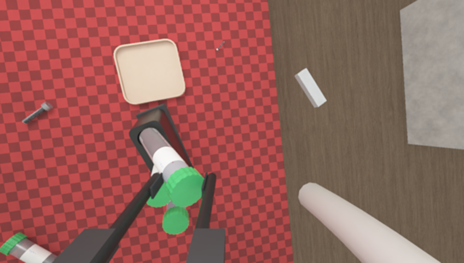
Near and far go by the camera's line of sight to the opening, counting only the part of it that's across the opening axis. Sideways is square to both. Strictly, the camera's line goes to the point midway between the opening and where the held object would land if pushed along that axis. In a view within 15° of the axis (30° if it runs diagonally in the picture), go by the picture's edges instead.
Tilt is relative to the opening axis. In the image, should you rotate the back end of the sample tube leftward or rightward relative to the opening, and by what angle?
Leftward, 20.6°
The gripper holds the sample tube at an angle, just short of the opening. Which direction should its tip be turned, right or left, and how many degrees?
Right, 20.6 degrees
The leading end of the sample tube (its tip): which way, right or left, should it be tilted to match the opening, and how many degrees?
Right, 20.6°
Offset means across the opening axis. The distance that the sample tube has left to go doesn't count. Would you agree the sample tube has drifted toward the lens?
Yes
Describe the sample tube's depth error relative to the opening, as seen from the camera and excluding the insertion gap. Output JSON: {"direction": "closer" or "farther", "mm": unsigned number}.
{"direction": "closer", "mm": 7.4}
